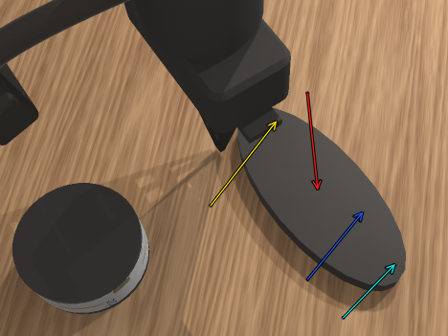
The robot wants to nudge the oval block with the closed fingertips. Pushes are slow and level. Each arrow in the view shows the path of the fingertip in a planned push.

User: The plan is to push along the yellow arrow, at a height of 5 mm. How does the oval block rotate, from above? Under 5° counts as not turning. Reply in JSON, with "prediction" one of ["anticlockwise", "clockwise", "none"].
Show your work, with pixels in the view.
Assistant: The push goes from [210, 205] to [275, 121].
In the view, it goes mostly up.
The center of mass is at [318, 195].
The push's line passes left of the center of mass.
Pushing up, left of the center of mass, turns it clockwise.
Answer: {"prediction": "clockwise"}
